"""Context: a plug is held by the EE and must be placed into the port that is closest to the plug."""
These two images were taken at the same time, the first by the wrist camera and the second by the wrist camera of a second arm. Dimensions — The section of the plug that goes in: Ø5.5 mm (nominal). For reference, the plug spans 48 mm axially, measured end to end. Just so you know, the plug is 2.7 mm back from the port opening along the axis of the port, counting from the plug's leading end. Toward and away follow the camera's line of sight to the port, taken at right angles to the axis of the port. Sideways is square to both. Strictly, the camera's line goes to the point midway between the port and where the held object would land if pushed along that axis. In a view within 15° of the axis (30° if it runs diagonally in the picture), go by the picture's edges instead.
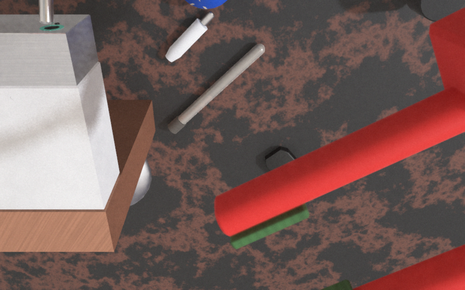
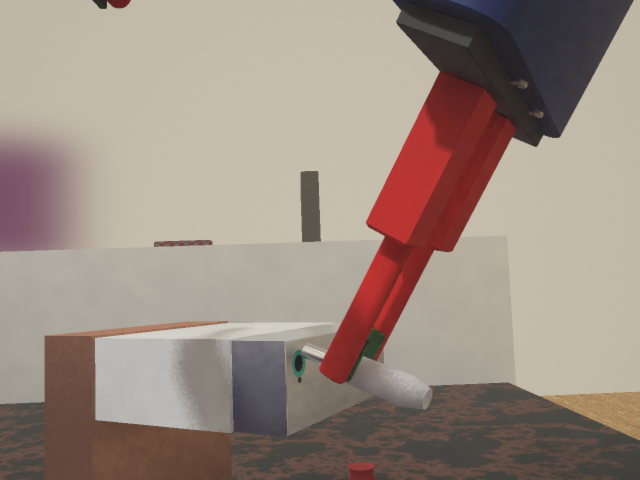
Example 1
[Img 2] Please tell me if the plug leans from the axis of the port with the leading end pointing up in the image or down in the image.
Up
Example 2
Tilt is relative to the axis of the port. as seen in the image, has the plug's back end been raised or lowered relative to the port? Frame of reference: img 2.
it's been lowered.
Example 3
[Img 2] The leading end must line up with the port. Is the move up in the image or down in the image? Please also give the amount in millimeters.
5 mm down
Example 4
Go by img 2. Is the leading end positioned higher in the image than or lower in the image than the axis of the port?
Higher
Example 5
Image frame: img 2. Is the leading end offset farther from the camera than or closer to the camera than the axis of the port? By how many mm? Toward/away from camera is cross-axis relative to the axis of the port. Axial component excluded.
1 mm closer
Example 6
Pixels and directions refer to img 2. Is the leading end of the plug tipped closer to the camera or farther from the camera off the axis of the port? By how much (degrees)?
3° farther
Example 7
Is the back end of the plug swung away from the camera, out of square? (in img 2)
No
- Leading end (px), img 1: x=46, y=24
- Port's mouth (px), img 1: x=51, y=27
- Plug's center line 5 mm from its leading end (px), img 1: x=46, y=11
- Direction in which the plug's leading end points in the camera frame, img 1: [-0.08, 0.97, 0.24]
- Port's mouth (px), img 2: x=298, y=363
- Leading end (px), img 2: x=304, y=349
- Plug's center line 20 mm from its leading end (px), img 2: x=352, y=368
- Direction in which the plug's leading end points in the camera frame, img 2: [-0.82, -0.22, 0.53]
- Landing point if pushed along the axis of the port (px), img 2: x=297, y=349
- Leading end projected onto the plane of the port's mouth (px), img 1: x=48, y=30
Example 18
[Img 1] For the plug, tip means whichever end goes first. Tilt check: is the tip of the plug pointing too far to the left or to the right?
left
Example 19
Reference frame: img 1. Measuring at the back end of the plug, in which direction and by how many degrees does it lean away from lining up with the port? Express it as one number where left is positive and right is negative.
-11°
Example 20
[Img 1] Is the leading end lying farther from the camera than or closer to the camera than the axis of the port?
Closer
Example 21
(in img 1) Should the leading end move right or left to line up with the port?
Right
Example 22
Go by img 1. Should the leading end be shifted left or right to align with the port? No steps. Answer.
Right
